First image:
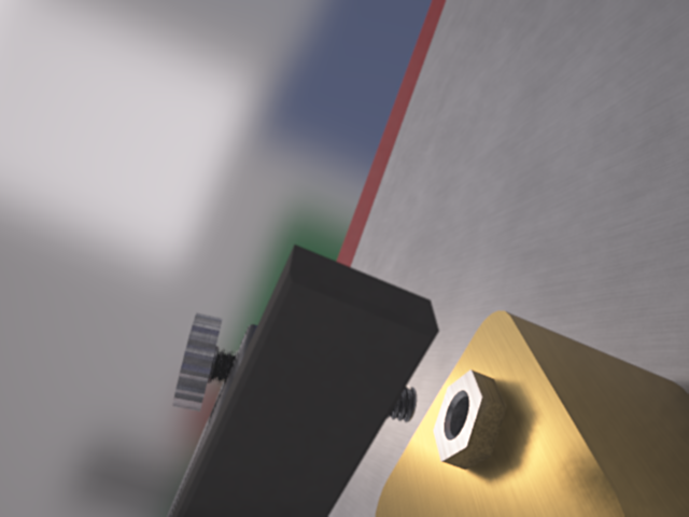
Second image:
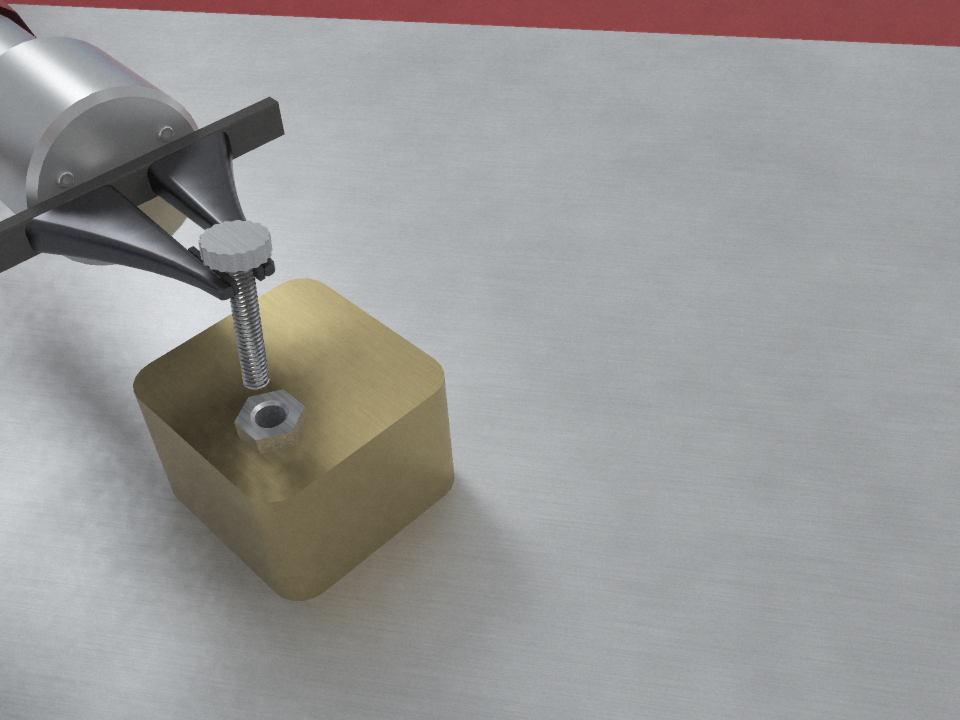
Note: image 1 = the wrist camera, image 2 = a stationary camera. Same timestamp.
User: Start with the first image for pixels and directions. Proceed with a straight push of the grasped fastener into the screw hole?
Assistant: Not yet. Swing the grasped fastener's rear end 8.5 degrees toward the top of the picture, pivoting on its tip. Shift the grasped fastener 1.4 mm toward the top of the picture and 2.5 mm to the far side. Then slide it straight in.
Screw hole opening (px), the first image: [456, 414]
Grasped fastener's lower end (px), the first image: [410, 404]
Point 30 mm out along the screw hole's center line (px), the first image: [335, 369]
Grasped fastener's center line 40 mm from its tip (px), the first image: [229, 367]
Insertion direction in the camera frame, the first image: [0.91, 0.38, 0.17]
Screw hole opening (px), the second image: [269, 414]
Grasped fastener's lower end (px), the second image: [256, 382]
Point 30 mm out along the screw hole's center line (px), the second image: [250, 342]
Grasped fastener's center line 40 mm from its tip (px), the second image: [238, 266]
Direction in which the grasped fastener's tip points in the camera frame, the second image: [0.00, 0.81, 0.59]
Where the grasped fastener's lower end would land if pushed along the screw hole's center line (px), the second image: [263, 409]
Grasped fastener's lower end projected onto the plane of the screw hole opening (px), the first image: [458, 422]
